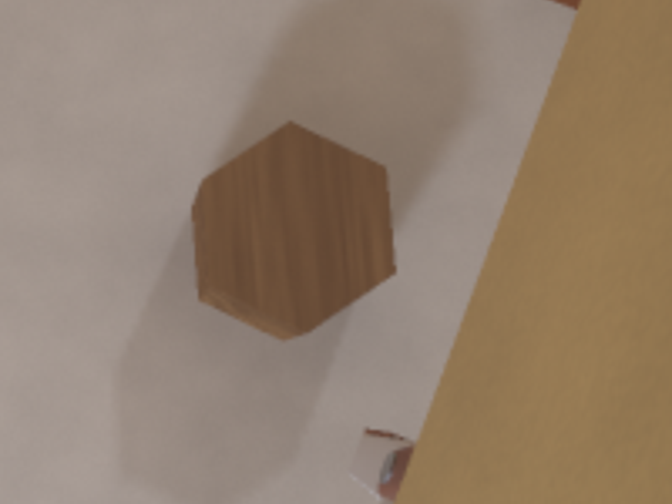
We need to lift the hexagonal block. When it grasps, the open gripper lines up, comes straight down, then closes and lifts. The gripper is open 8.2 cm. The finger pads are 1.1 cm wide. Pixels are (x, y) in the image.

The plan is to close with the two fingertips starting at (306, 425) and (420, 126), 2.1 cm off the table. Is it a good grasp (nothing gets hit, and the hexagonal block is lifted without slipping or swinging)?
No
